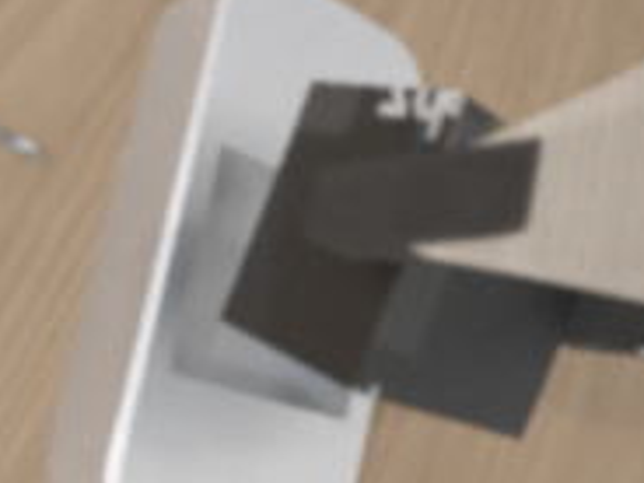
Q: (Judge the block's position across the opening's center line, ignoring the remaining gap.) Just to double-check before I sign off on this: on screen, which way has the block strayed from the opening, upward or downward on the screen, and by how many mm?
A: Upward, 7.7 mm

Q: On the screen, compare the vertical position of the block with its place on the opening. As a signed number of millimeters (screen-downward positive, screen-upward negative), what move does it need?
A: +7.7 mm

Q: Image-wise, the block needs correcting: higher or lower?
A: Lower

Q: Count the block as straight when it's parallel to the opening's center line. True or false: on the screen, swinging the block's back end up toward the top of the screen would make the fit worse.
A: False

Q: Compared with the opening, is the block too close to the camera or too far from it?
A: Too far

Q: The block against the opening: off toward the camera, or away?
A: away

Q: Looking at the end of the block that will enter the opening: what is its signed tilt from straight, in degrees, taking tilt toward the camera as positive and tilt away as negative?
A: -4°

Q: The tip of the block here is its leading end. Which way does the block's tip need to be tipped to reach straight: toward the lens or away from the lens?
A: Toward the lens, by 4°.
